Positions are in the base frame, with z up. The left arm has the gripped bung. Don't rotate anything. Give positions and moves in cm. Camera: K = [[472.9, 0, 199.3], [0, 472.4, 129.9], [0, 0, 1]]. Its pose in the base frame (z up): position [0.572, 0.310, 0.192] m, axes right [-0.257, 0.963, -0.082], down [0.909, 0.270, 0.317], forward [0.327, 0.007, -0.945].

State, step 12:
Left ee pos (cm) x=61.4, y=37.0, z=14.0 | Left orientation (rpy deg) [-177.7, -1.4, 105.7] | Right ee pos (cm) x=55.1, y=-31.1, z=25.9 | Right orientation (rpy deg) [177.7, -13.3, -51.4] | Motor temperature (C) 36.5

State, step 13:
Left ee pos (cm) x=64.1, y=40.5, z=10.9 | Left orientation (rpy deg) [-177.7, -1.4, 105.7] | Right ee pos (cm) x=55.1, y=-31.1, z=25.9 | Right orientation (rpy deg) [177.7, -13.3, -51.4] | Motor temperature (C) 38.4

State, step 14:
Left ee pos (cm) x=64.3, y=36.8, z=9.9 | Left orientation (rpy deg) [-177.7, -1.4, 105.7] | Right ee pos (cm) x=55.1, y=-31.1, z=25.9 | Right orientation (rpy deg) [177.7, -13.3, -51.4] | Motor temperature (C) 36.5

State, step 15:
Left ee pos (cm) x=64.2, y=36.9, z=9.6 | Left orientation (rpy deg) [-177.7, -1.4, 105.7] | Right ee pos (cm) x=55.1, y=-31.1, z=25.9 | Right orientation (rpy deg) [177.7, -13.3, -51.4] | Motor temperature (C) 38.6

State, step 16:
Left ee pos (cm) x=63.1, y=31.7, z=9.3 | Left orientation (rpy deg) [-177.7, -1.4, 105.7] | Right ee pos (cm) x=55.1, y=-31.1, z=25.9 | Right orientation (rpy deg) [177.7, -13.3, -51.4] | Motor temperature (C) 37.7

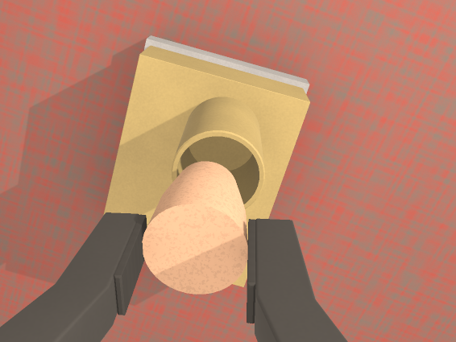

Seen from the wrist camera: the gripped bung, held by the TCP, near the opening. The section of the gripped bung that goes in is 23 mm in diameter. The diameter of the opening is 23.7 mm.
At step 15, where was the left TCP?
x=64.2, y=36.9, z=9.6
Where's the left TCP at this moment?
x=63.1, y=31.7, z=9.3
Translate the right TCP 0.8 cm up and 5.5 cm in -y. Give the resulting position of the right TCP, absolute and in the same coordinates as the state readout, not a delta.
x=55.1, y=-36.6, z=26.7
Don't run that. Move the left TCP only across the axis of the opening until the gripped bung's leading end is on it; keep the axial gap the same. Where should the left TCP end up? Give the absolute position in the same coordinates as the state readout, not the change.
x=62.6, y=31.9, z=9.3
